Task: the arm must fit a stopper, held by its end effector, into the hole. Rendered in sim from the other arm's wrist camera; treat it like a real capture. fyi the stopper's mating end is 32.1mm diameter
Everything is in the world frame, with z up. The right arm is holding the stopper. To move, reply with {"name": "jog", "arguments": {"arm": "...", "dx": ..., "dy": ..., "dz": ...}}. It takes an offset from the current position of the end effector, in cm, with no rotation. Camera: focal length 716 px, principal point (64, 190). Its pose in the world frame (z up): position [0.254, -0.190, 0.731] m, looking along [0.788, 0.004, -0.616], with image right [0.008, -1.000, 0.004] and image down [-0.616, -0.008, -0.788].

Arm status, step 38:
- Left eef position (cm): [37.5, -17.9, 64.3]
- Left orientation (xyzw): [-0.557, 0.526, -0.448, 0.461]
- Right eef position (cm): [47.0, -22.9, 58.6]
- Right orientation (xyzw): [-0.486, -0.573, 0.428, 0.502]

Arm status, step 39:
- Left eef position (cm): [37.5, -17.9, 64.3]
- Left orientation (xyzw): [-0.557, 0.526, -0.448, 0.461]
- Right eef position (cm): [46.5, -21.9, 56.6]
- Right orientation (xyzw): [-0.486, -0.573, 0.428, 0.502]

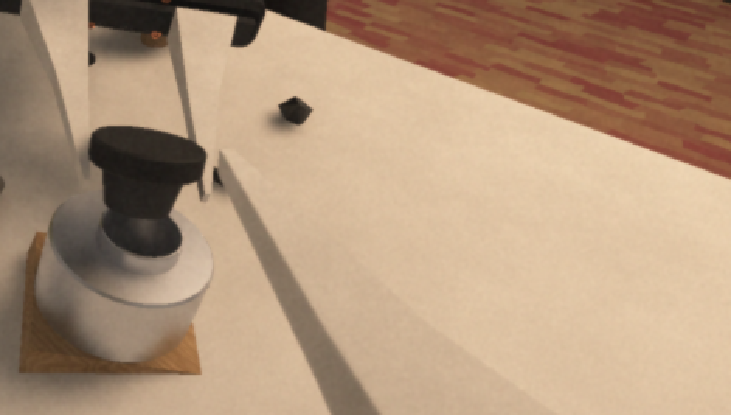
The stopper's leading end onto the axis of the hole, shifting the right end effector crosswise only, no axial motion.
{"name": "jog", "arguments": {"arm": "right", "dx": 0.0, "dy": -0.5, "dz": -0.1}}
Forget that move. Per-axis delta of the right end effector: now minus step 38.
[-0.5, 1.0, -2.0]
